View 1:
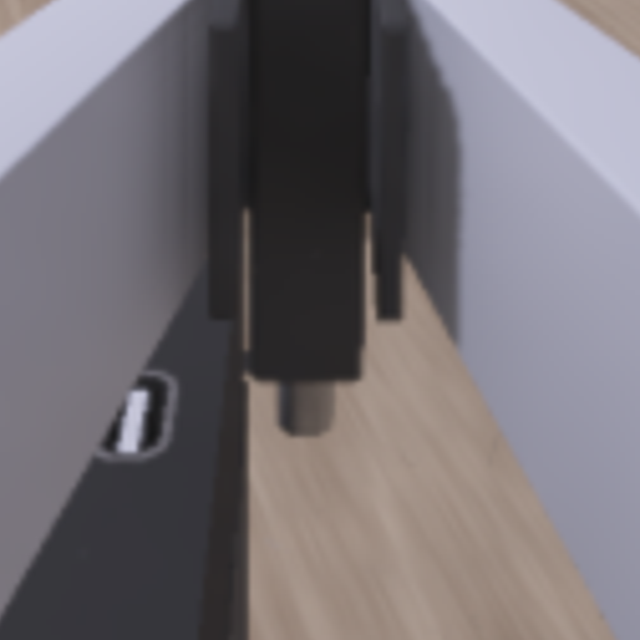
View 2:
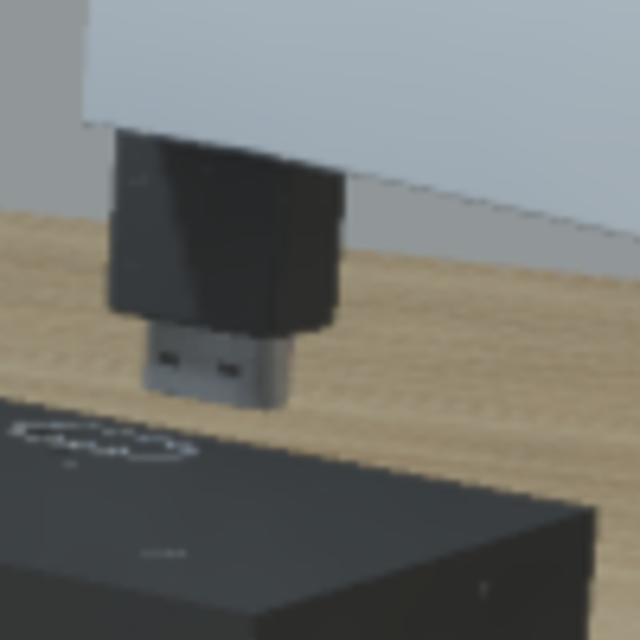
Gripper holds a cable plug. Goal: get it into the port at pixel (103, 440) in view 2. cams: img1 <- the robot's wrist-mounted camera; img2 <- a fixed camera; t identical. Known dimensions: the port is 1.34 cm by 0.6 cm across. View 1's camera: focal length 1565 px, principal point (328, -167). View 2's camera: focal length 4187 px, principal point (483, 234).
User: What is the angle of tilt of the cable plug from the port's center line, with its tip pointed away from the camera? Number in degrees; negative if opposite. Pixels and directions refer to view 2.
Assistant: 0
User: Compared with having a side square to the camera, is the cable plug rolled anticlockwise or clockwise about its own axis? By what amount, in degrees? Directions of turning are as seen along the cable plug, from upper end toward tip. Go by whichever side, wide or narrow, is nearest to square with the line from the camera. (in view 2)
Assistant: Clockwise, 32°
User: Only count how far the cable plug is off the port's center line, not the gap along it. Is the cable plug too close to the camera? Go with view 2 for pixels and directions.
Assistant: No.
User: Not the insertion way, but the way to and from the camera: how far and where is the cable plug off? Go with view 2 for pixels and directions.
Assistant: 13.9 mm too far from the camera
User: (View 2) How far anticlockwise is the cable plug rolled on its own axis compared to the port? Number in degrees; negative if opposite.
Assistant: 0
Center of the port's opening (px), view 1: (133, 413)
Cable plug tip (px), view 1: (305, 400)
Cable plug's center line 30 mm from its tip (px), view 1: (308, 99)
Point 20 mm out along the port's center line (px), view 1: (130, 215)
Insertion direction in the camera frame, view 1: [-0.01, 0.98, 0.20]
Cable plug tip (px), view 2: (214, 397)
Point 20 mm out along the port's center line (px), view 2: (120, 179)
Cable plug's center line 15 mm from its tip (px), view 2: (227, 211)
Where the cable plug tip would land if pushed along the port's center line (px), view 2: (213, 413)
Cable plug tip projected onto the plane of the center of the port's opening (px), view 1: (305, 412)
